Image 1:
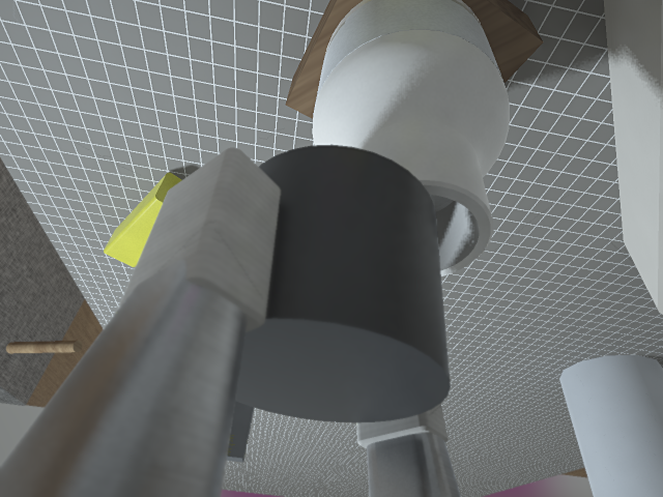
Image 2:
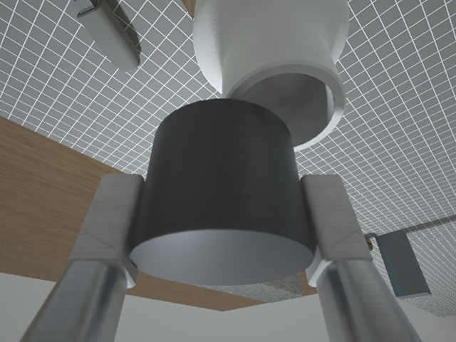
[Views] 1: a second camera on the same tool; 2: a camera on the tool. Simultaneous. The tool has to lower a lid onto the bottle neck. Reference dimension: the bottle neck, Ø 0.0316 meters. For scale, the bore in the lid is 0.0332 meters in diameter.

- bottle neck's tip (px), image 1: [414, 239]
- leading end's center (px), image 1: [335, 224]
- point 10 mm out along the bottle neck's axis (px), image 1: [417, 278]
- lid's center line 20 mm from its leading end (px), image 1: [323, 315]
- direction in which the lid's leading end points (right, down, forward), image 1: [0.10, -0.78, 0.62]
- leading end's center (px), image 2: [223, 151]
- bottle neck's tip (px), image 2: [282, 117]
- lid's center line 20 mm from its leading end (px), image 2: [222, 217]
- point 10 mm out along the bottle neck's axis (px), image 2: [288, 145]
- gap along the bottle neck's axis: 3.8 mm
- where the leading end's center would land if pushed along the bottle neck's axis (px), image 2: [223, 141]
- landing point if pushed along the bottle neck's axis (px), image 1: [337, 210]
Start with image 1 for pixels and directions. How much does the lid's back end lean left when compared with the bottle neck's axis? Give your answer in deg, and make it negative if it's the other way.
1.5
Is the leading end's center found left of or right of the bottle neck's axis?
left
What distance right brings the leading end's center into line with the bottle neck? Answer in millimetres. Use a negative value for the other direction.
15.8
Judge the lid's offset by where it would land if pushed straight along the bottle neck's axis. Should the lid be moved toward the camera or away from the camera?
away from the camera
